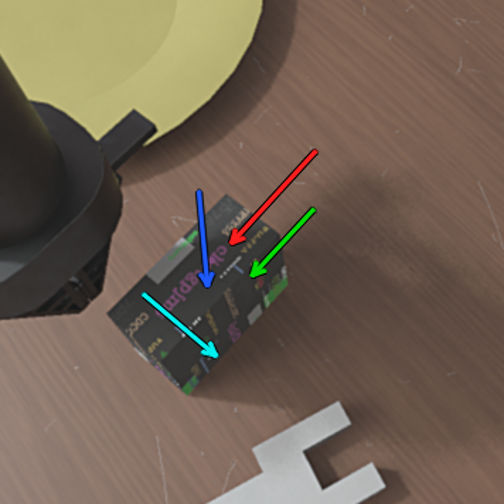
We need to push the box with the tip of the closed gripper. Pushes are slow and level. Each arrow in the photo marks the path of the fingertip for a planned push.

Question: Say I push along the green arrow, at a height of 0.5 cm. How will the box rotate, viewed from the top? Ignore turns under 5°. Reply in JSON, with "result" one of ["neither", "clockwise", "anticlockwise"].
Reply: {"result": "neither"}
